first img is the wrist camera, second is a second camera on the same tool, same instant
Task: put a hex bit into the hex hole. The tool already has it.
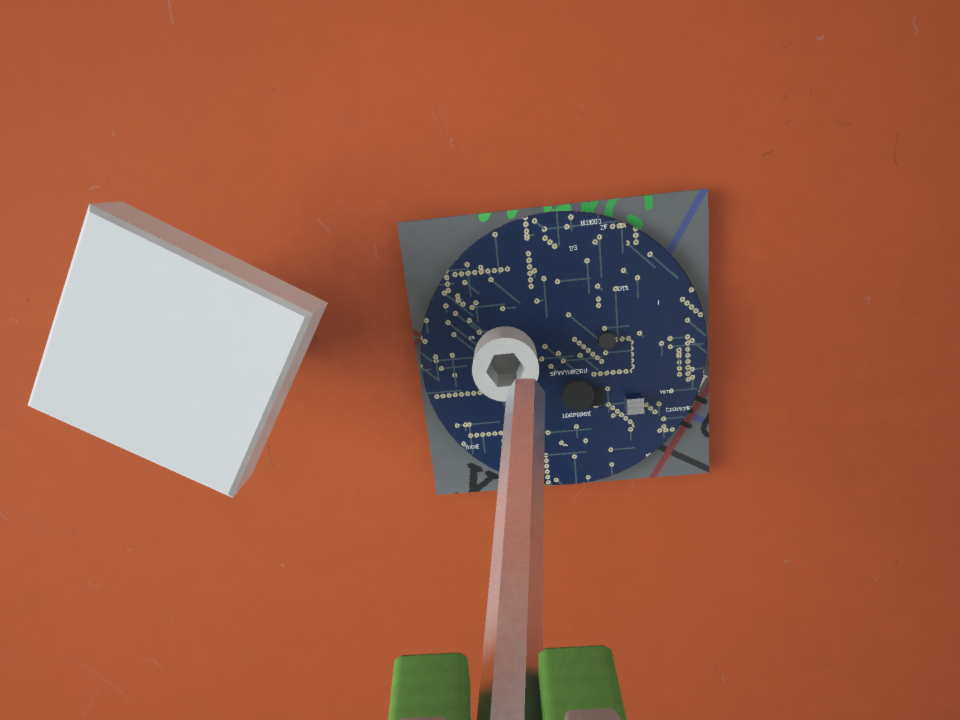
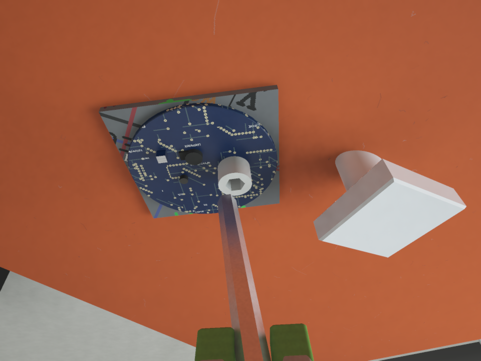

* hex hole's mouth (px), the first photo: (505, 370)
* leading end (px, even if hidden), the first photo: (525, 390)
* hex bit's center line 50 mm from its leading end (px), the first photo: (515, 603)
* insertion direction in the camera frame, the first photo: [0.03, -0.29, 0.96]
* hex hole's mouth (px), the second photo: (235, 184)
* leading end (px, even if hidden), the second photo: (226, 200)
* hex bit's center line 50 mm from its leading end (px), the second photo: (242, 295)
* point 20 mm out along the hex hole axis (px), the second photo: (238, 221)
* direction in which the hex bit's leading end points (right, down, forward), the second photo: [-0.13, -0.47, 0.87]
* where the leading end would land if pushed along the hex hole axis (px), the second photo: (225, 183)
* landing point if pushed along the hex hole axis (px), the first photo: (524, 375)
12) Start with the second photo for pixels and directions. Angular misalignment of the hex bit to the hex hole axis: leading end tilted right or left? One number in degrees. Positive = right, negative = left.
-4
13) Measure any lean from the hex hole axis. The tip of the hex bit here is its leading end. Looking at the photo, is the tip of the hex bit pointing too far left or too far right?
It's pointing too far left.
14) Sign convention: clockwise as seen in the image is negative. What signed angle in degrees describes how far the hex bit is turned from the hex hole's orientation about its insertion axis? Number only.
-3
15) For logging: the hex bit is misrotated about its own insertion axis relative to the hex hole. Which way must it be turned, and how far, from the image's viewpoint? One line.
counterclockwise 3 degrees
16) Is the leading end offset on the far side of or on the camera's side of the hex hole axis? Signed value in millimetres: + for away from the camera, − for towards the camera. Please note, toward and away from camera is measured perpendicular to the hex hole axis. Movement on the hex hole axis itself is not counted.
-1.3
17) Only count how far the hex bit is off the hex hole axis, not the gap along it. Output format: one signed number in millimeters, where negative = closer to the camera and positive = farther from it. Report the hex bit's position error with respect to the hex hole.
-1.3
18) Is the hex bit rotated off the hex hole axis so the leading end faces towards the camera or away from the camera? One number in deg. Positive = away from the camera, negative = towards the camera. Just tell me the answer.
18
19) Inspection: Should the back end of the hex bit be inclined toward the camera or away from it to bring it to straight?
The back end should be inclined 18° away from the camera.
